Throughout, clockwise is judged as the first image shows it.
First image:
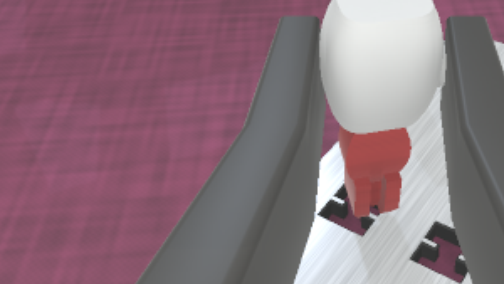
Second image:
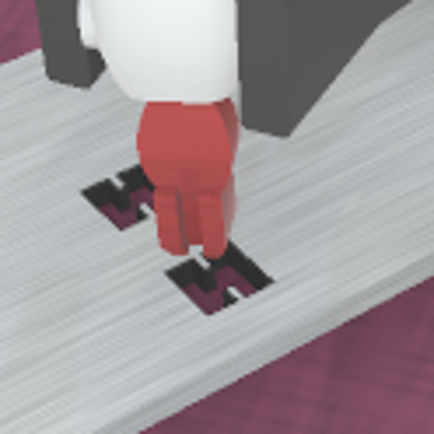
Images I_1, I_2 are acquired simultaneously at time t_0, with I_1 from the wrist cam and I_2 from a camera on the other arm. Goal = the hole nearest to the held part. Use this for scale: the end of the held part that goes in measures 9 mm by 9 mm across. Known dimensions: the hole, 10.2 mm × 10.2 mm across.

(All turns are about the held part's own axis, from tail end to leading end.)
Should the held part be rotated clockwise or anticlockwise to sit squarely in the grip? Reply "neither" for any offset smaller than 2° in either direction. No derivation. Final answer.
Clockwise

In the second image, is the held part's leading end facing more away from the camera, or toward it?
Away
